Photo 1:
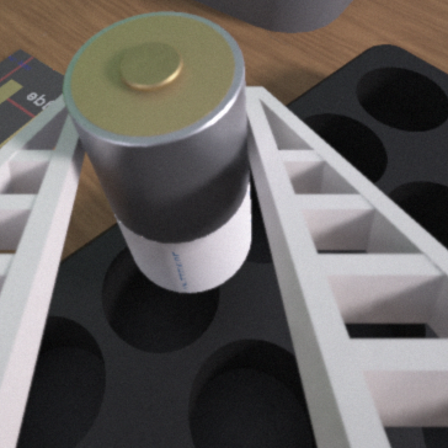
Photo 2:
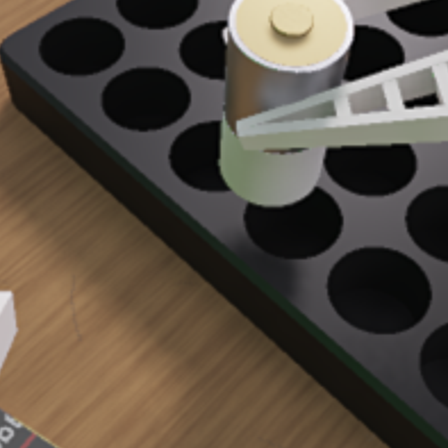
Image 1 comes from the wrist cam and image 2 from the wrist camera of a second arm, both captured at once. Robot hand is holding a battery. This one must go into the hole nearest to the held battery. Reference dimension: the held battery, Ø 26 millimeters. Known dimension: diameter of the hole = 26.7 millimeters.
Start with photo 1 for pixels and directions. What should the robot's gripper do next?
Swing the battery's back end 6° right, pivoting on its tip. Move the battery 7.3 mm left and 5.7 mm towards the camera. Then slide it straight in.

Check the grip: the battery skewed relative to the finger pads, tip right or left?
Right
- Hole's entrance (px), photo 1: x=160, y=288
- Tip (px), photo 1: x=189, y=231
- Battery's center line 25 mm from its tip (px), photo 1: x=174, y=166
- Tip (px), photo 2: x=270, y=164
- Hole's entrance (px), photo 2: x=293, y=218
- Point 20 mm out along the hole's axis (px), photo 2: x=298, y=169
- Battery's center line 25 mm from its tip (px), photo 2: x=279, y=101
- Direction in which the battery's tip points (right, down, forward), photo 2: [-0.06, 0.46, 0.89]
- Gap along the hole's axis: 14.6 mm
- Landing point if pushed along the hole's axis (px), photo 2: x=267, y=200
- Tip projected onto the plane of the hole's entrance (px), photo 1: x=190, y=262

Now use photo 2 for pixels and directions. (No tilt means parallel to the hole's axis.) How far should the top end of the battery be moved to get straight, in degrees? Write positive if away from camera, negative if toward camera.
+5°

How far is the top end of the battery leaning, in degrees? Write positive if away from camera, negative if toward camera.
-5°
